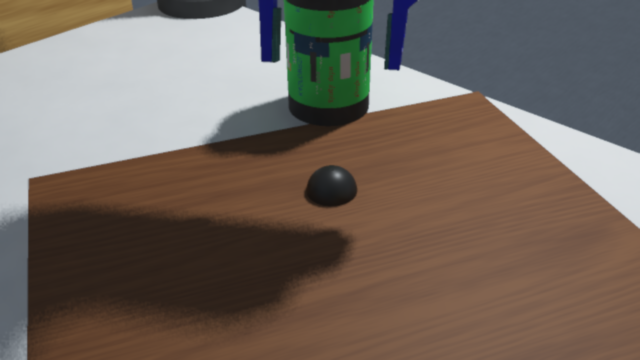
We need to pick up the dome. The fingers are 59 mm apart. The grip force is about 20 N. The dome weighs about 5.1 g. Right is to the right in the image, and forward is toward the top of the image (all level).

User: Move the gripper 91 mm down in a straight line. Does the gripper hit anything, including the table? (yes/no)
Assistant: yes
